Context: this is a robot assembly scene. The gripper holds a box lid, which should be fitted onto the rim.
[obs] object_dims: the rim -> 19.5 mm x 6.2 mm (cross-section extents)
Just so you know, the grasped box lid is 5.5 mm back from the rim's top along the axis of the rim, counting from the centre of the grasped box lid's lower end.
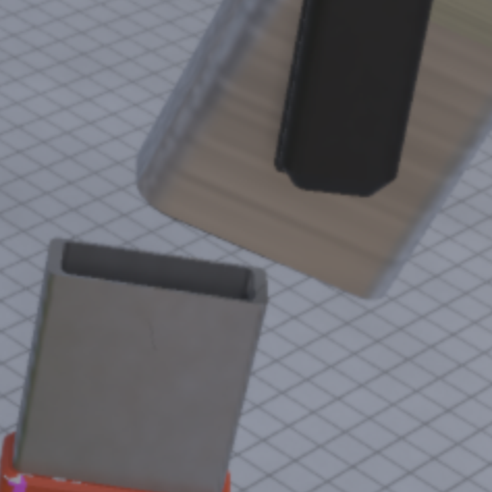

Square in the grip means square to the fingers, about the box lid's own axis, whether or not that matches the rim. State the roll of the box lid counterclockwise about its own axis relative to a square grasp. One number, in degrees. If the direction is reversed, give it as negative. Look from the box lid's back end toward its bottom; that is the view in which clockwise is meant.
+1.1

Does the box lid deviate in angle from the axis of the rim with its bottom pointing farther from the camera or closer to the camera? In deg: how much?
4.0° closer

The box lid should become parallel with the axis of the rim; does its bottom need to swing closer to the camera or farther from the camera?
farther

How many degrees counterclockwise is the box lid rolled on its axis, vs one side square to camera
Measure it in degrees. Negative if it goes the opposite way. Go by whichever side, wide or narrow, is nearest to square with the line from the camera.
+16.7

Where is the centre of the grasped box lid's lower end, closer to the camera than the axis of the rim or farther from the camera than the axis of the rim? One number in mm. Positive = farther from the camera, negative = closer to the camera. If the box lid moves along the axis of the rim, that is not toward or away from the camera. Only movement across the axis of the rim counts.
+1.7

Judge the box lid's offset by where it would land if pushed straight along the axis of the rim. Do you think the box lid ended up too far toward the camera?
No

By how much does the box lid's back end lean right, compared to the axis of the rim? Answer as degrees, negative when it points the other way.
+16.2

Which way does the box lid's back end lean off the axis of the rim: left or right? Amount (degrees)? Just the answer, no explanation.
16.2° right

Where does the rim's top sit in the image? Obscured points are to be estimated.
[158, 270]

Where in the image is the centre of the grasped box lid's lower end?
[259, 227]

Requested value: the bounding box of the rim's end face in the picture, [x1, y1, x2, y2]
[47, 236, 268, 305]

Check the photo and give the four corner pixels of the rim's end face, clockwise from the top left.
[49, 236], [266, 268], [268, 305], [47, 273]

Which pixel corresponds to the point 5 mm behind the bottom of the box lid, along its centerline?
[286, 181]

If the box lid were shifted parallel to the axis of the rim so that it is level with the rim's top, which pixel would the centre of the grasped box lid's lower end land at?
[247, 279]
